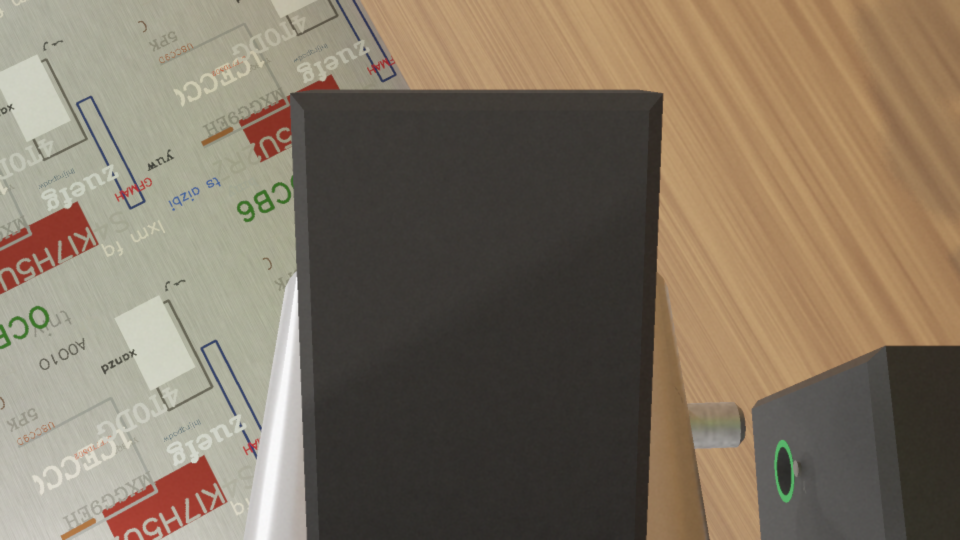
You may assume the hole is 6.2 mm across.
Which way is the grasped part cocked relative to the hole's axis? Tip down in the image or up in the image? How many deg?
up, 2 deg
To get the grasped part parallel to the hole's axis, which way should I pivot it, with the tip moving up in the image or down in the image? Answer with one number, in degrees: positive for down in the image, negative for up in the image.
+2
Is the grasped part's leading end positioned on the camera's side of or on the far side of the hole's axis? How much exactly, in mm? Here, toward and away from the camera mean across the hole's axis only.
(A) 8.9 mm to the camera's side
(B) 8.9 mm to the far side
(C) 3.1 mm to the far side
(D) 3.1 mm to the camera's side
A
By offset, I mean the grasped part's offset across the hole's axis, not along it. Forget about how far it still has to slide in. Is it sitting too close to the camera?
Yes
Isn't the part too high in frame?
Yes
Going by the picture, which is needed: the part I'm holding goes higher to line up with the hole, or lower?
lower
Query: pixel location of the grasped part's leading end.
(741, 424)
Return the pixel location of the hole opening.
(784, 471)
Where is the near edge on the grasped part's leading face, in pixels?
(745, 423)
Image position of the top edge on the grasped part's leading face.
(740, 408)
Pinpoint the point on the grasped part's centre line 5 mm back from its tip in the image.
(700, 425)
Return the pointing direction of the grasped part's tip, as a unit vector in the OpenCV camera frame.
[1.00, -0.03, -0.01]
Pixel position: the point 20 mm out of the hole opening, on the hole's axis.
(630, 471)
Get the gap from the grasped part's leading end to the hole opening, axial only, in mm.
7.7 mm
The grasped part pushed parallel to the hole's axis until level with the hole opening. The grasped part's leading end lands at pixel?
(804, 424)
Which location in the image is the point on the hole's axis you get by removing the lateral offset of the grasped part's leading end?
(725, 471)
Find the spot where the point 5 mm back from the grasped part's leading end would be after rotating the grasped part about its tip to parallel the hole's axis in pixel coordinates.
(700, 424)
